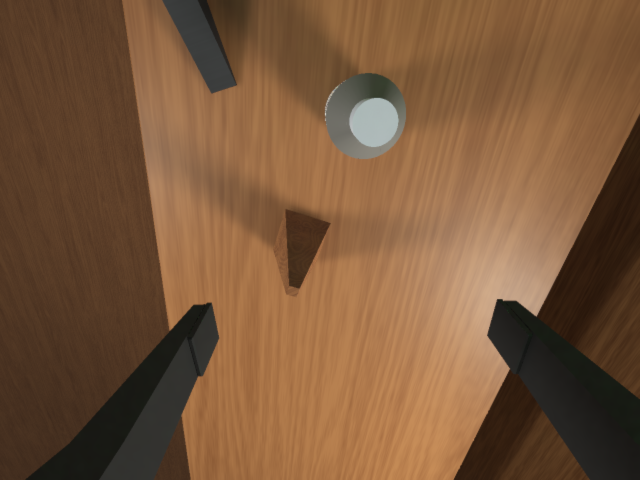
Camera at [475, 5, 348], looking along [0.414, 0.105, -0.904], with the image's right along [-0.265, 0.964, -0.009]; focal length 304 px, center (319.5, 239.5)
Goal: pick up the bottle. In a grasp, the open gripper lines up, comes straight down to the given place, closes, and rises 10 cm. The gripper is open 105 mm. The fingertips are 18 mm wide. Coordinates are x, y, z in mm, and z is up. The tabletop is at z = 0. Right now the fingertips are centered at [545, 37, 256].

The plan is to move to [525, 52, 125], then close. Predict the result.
The fingers miss it, and close on air.

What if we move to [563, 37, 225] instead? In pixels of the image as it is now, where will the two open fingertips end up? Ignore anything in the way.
[231, 306] and [442, 303]

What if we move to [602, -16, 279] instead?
[36, 447] and [316, 446]

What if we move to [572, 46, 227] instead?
[245, 324] and [452, 322]

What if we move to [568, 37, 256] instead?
[209, 361] and [463, 359]

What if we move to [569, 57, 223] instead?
[268, 321] and [470, 319]

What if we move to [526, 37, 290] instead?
[183, 350] and [598, 346]

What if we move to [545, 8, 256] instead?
[137, 303] and [419, 300]

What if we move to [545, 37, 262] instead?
[211, 331] and [500, 328]
